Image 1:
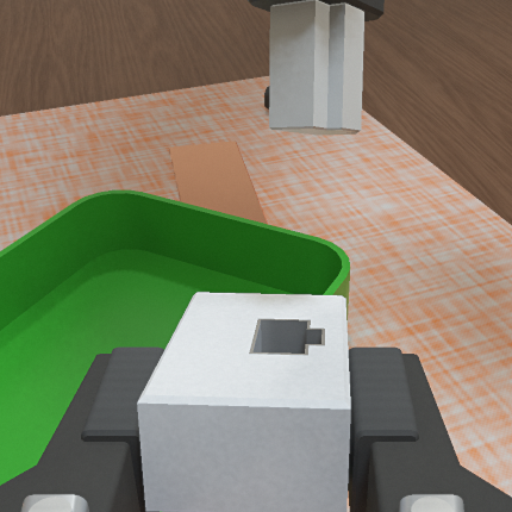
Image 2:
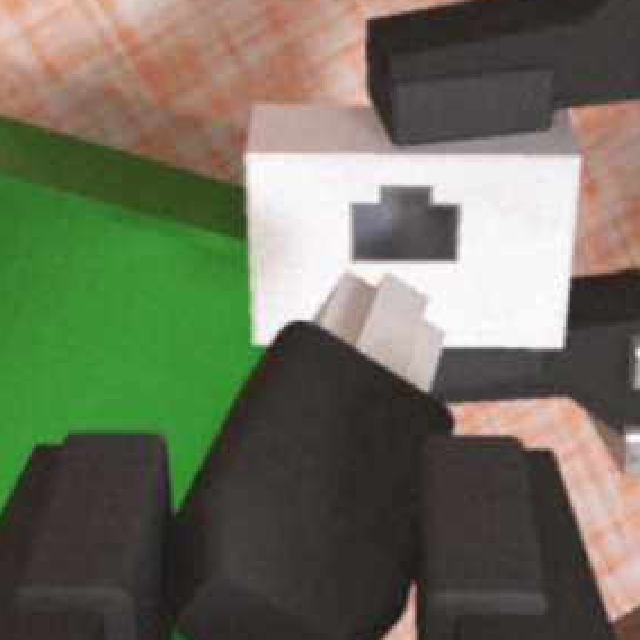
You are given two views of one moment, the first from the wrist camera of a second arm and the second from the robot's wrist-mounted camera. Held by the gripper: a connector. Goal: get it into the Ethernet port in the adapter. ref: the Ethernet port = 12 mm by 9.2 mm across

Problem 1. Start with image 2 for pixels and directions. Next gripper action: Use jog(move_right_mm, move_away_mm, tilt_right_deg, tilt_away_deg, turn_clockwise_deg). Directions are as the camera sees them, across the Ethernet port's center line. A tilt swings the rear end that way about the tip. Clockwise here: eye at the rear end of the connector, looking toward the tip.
jog(2.8, 4.3, 11, 0, -31)
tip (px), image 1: (315, 132)
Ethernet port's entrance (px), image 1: (281, 336)
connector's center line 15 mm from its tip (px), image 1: (317, 11)
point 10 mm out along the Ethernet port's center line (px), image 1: (281, 268)
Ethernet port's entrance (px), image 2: (405, 233)
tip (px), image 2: (380, 322)
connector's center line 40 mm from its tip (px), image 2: (276, 587)
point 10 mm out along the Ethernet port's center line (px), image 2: (406, 273)
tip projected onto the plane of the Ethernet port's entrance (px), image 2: (380, 199)
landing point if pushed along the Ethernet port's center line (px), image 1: (311, 328)
